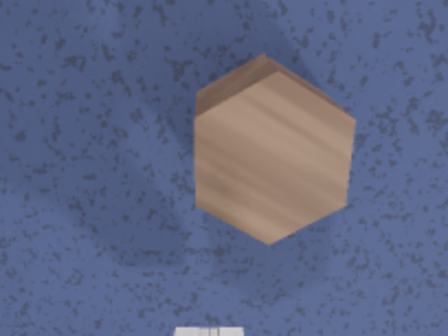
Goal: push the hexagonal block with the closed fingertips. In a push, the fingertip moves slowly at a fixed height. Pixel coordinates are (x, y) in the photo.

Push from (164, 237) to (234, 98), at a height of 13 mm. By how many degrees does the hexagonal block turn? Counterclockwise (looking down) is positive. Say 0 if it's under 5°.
-52
